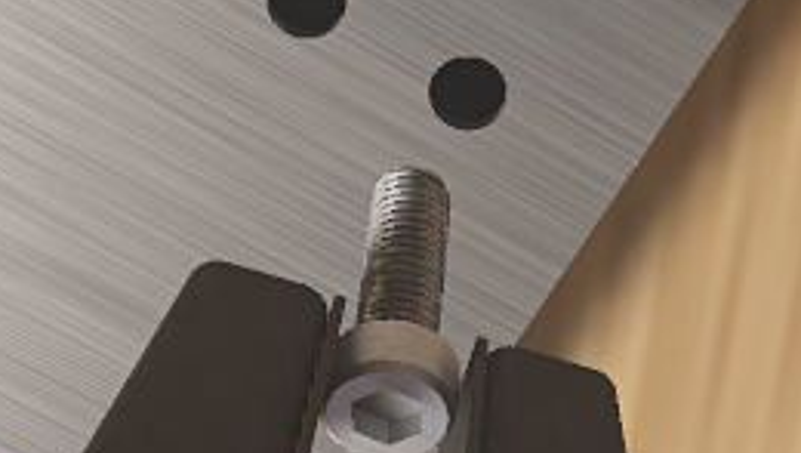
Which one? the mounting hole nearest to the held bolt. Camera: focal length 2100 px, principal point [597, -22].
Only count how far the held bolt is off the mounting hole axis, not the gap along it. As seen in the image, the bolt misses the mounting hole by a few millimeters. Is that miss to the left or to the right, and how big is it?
To the left, 3 mm
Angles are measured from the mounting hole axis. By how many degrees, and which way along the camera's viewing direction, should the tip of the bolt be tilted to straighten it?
16° away from the camera
